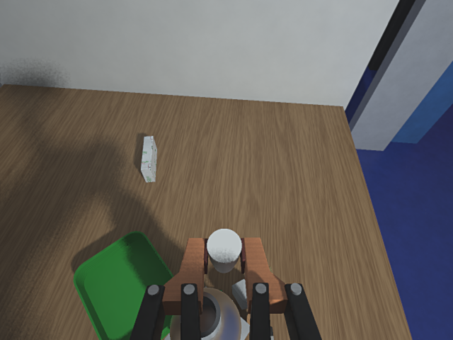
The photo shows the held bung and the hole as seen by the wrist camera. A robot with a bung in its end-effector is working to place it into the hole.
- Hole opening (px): (200, 313)
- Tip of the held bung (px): (223, 261)
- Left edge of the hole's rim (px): (183, 313)
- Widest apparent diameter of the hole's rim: 37 px
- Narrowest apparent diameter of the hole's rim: 32 px
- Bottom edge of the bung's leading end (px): (223, 273)
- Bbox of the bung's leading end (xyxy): [213, 250, 234, 273]
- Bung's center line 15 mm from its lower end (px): (224, 253)
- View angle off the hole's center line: 9 degrees
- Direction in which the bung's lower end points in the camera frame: [-0.02, 0.60, 0.80]
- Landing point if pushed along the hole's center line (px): (223, 263)
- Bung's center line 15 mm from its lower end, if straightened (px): (224, 253)
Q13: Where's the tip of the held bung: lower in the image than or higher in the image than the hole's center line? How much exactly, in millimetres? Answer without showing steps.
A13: Higher, 27 mm
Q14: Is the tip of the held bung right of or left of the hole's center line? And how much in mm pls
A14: Right, 13 mm
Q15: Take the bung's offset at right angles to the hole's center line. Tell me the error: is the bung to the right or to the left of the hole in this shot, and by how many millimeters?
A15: To the right, 13 millimeters
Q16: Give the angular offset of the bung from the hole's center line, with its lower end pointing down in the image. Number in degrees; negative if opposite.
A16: 0
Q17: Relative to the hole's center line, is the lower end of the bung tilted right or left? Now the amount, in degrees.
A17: 0 degrees
